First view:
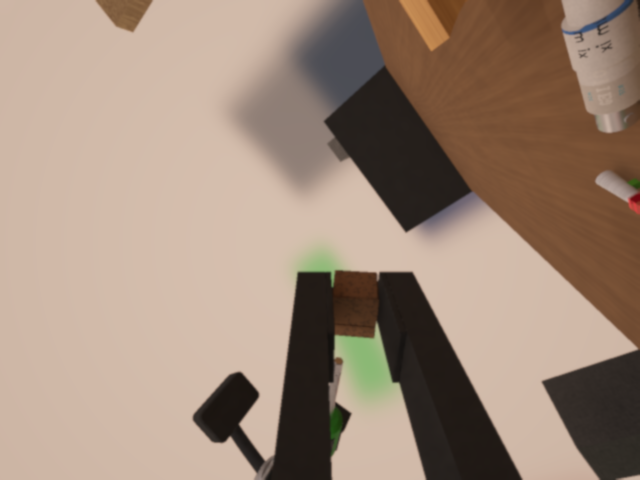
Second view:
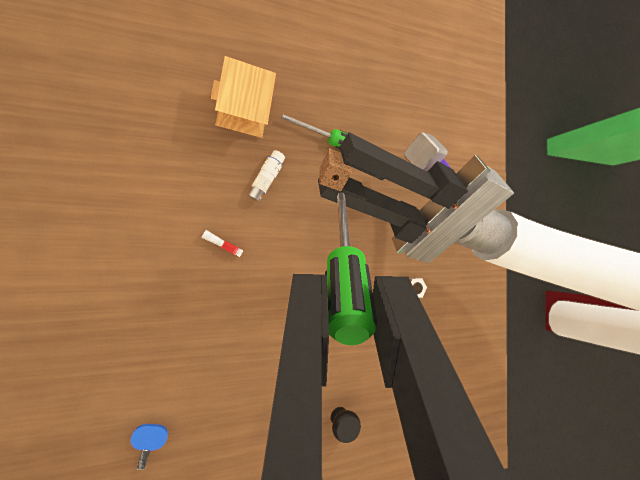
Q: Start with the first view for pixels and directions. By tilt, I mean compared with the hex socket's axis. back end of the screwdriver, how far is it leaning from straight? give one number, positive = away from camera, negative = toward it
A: +3°
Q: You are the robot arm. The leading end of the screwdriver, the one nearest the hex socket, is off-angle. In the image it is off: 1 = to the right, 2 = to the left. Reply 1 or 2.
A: 1
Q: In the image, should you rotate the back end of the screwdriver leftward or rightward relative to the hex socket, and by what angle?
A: Rightward, 5°
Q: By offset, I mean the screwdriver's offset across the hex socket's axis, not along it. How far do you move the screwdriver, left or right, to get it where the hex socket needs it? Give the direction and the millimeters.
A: 6.3 mm right
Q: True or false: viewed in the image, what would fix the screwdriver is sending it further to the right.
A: True
